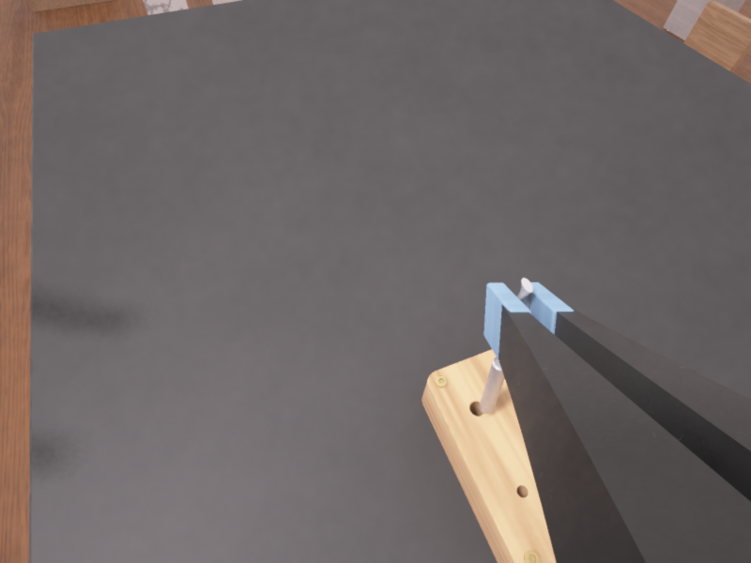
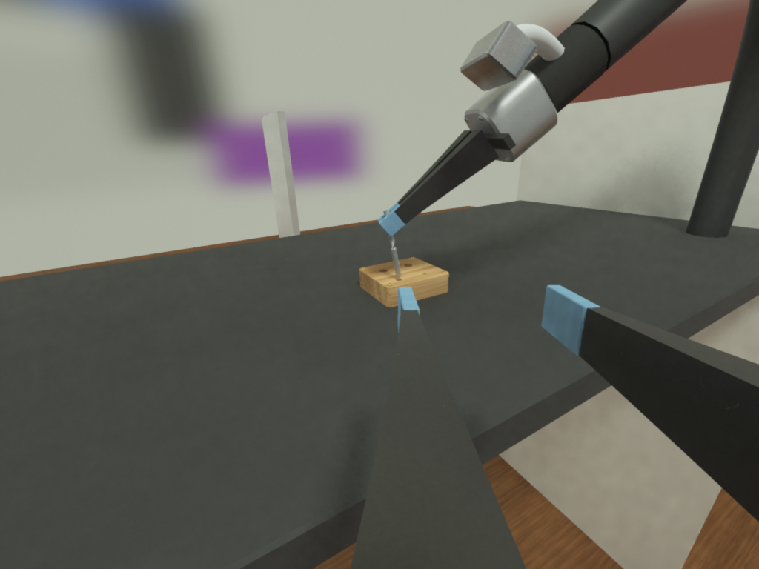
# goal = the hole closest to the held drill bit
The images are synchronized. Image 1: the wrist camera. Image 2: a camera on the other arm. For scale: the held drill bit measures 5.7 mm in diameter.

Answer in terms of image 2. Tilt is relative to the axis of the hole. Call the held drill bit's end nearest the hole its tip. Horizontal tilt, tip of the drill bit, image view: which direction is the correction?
Left
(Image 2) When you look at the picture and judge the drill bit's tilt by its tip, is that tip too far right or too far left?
The tip is too far right.
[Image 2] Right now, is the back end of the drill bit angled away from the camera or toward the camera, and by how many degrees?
Toward the camera, 4 degrees
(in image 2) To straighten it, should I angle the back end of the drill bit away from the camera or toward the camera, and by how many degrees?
Away from the camera, 4 degrees
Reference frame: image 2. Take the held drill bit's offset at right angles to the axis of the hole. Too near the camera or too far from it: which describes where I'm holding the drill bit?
Too far from it.
